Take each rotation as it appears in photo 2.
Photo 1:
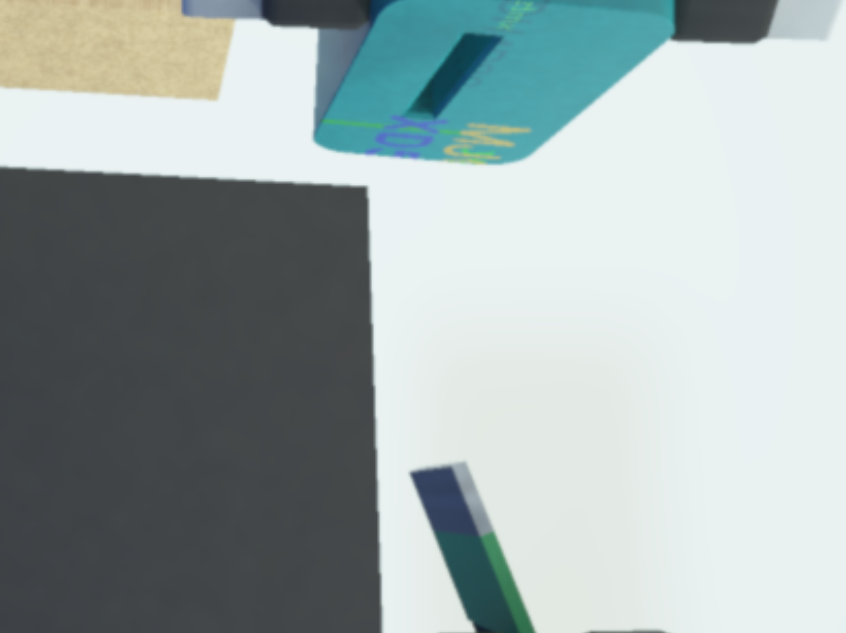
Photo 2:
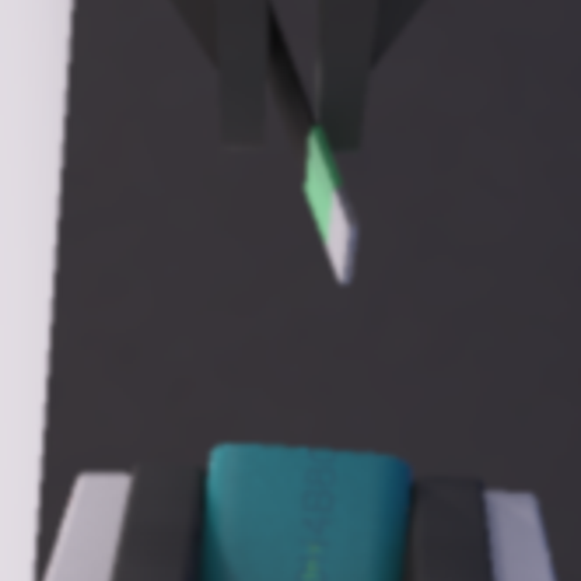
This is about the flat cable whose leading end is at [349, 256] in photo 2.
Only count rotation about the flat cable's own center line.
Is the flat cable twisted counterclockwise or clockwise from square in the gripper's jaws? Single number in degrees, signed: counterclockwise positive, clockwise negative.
0.2
